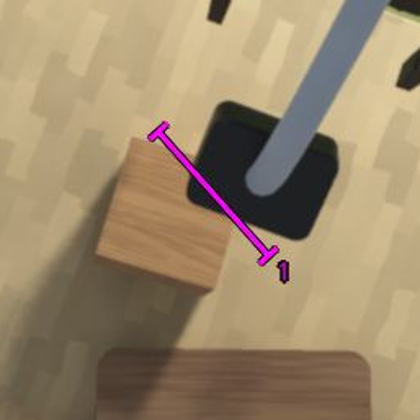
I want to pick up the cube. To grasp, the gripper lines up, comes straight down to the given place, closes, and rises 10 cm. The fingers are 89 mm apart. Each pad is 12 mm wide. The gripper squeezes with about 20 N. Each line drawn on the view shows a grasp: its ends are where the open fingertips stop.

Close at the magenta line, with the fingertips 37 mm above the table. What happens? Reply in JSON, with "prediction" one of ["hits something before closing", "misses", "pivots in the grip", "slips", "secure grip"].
{"prediction": "slips"}
